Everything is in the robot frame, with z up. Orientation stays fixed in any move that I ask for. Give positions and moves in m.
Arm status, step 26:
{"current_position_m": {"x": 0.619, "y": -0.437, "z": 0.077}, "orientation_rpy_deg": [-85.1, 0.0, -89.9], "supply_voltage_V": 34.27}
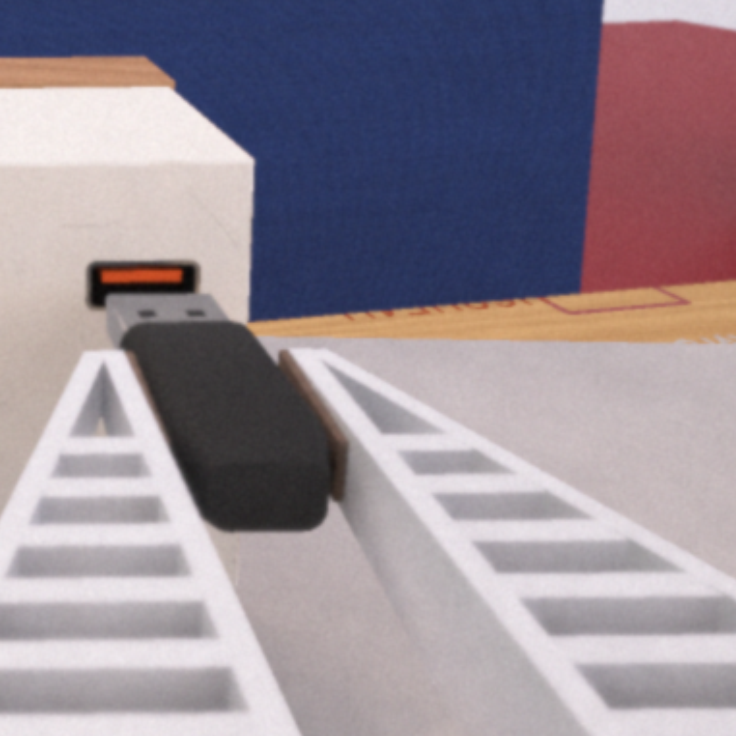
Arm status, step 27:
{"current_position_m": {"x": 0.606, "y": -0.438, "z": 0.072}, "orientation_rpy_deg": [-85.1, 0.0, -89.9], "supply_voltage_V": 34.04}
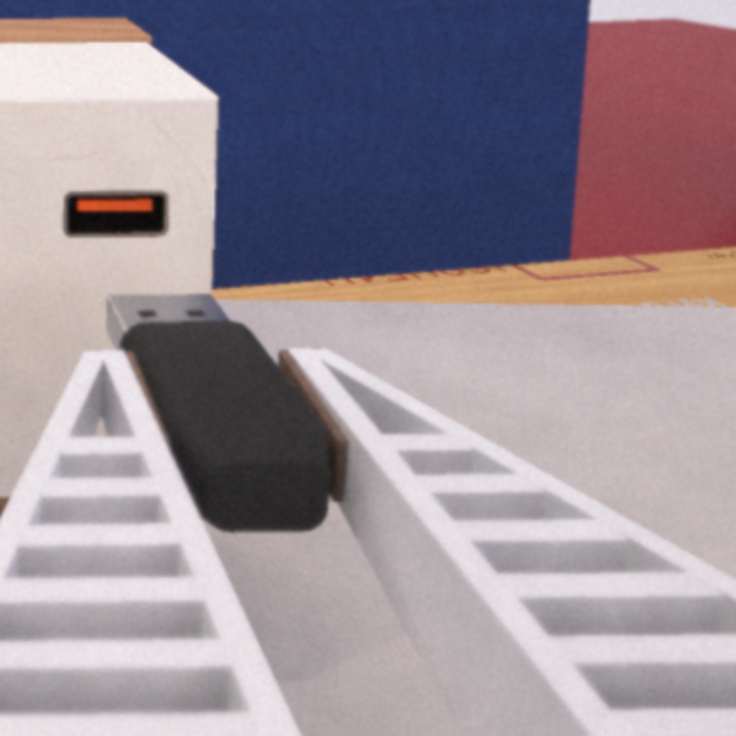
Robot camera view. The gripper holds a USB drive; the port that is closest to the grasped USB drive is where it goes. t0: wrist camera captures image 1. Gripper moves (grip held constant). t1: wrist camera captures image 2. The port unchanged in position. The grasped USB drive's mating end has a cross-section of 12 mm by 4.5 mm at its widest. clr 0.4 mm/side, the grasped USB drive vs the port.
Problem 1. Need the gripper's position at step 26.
{"x": 0.619, "y": -0.437, "z": 0.077}
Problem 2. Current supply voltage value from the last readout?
34.04 V
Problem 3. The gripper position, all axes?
{"x": 0.606, "y": -0.438, "z": 0.072}
